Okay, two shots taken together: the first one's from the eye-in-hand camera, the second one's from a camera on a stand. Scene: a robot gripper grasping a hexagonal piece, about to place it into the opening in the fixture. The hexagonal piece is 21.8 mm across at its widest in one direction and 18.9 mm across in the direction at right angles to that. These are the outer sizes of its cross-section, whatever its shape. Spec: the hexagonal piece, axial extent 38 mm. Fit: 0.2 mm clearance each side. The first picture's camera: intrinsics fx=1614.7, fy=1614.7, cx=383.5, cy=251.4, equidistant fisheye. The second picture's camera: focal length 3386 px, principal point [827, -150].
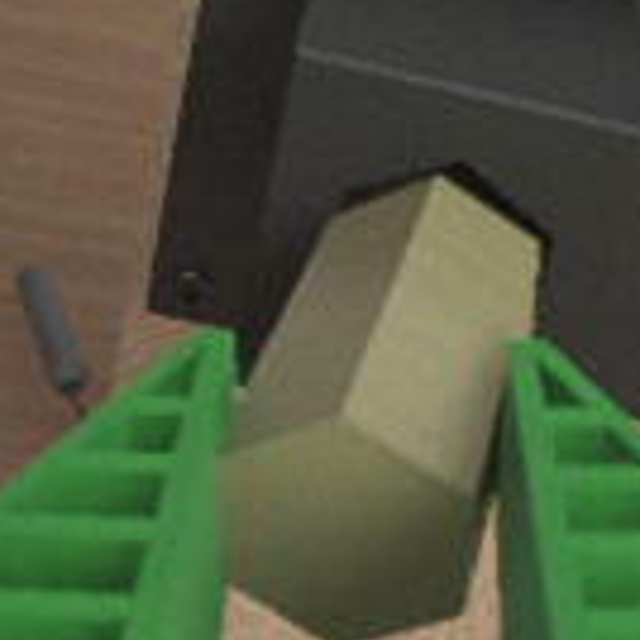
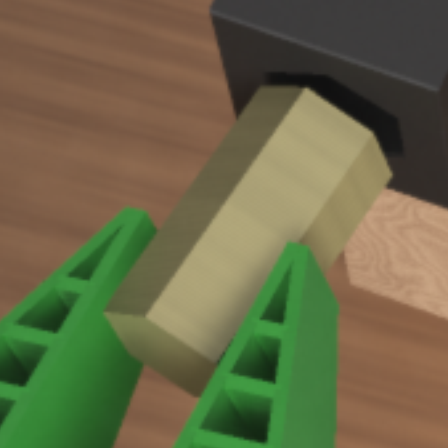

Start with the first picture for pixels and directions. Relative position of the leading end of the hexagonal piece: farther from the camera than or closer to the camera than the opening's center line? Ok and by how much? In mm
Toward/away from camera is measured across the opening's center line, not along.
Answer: 0.0 mm
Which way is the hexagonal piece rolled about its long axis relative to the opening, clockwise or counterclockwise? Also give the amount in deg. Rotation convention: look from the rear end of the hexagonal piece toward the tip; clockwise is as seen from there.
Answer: 11° counterclockwise
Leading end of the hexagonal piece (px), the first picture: [431, 282]
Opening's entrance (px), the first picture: [433, 268]
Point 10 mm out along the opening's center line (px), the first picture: [429, 326]
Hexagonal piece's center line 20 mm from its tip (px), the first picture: [388, 402]
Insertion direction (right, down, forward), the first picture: [0.06, -0.50, 0.86]
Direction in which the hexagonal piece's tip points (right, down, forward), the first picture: [0.20, -0.47, 0.86]
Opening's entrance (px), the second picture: [334, 115]
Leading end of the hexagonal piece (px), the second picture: [326, 130]
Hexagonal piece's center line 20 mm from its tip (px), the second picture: [246, 247]
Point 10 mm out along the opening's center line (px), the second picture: [304, 176]
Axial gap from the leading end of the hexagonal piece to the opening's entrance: 2.6 mm
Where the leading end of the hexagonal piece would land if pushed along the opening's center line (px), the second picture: [334, 115]
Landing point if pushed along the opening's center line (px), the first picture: [432, 268]
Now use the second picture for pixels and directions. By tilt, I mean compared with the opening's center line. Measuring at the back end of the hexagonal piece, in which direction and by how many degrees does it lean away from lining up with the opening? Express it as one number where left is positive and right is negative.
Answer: +8°
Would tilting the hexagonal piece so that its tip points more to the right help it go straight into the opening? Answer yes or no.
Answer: no
